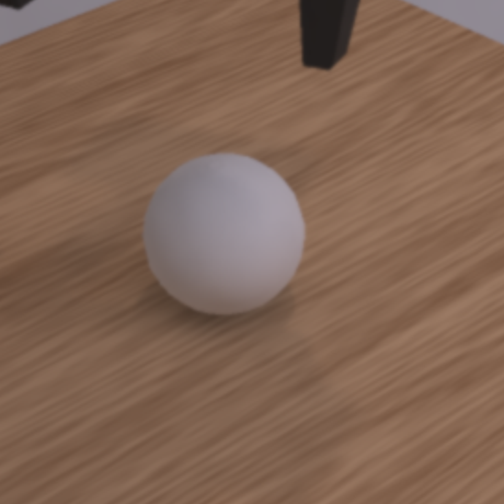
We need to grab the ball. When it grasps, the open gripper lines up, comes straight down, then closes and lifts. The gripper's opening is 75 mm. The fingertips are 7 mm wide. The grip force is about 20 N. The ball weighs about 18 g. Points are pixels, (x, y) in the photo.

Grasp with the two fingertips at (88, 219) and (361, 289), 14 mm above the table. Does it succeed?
Yes.
